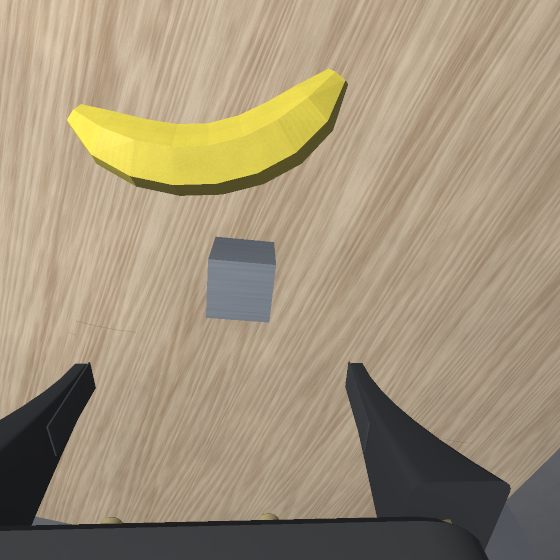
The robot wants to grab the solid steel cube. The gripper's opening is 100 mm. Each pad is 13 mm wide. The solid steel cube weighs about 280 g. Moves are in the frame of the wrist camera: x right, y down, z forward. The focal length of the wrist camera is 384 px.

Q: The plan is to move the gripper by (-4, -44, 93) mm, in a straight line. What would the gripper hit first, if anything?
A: The table

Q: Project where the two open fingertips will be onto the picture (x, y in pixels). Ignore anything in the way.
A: (157, 268) and (314, 270)

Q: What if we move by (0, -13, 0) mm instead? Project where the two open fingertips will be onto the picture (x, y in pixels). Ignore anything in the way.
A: (93, 340) and (346, 340)

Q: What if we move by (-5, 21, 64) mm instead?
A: (139, 384) and (318, 383)
